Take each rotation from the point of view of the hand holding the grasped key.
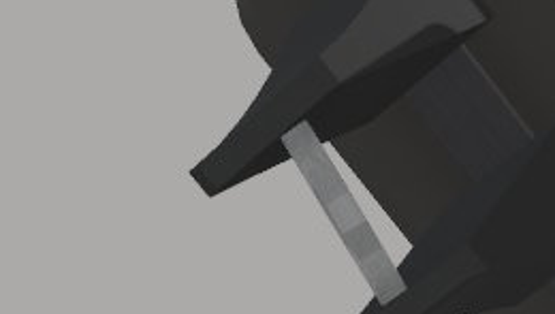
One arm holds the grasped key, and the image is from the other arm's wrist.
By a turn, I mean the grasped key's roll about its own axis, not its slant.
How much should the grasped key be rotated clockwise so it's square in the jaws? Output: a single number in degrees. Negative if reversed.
8
